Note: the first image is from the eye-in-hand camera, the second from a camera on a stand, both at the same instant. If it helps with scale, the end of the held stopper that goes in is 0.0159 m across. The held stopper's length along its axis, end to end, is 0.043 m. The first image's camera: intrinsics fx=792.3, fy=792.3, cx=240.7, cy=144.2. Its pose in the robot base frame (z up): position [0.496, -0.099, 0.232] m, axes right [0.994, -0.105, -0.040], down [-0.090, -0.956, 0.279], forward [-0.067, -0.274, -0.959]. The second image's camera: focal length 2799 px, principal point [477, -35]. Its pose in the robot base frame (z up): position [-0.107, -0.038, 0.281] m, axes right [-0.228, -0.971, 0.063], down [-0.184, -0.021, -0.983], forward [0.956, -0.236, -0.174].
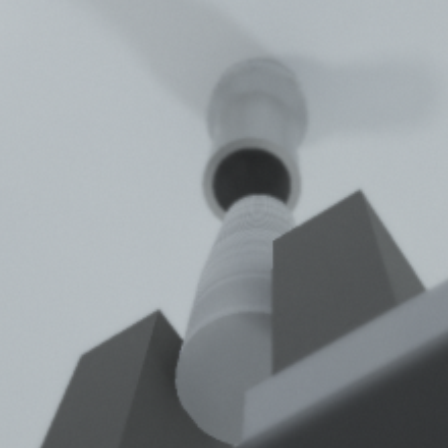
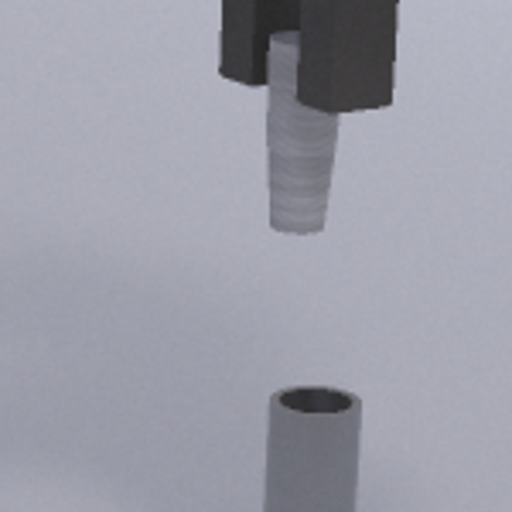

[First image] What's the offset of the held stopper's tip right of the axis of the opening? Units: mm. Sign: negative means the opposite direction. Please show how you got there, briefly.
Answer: Leading end at [259, 230], opening at [251, 185]
Gap along the axis ≈ 39.6 mm
Pushed straight in, it lands at [262, 157]
Its miss has a component of 9.3 px right
Scale that way ≈ 4.76 px/mm
Offset = 9.3 / 4.76 = 2.0 mm
So: 2.0
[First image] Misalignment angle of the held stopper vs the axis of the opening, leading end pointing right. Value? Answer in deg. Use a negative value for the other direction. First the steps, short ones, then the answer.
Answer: Leading end at [259, 230]
30 mm back along its center line: [255, 322]
If it were straight, that would be at [255, 322]
The difference has a component of 0.0 px right
At about 8.03 px/mm, that's 0.0 / 8.03 = 0.0 mm
Its tail end leans asin(0.0 / 30) = 0° that way
So: 0
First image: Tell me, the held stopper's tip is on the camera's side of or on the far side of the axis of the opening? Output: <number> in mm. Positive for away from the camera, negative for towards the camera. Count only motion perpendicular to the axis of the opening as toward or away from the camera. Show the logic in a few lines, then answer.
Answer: The first image: leading end at [259, 230], opening at [251, 185]
The second image: leading end at [297, 227], opening at [315, 401]
Let g be the gap along the axis, d the offset away from the first image's camera, and s the offset to the right in the first image
s ≈ 1.9 mm
In the first image it looks 7.1 mm out along the axis: 0.33 g + 0.94 d - 0.02 s = 7.1
In the second image it looks 38.0 mm out along the axis: 0.95 g + 0.01 d + 0.33 s = 38.0
Solving: g = 39.4 mm, d = -6.2 mm
So: -6.2
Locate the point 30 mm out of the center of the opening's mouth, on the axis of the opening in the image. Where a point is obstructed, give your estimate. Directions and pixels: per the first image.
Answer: [247, 241]
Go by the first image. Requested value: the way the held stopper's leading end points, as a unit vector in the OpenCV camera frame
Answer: [0.04, -0.28, 0.96]
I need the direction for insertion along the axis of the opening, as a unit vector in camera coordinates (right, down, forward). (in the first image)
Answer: [0.04, -0.28, 0.96]
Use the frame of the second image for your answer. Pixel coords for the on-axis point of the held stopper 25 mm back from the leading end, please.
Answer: [303, 118]
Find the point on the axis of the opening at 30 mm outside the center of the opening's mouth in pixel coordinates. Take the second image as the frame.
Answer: [323, 272]
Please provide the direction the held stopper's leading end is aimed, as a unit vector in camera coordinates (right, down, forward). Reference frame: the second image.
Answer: [-0.06, 0.98, 0.17]
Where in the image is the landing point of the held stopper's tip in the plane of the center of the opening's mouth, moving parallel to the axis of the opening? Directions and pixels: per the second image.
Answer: [287, 397]
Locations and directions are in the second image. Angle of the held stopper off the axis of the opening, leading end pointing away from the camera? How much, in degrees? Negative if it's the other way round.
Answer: 0
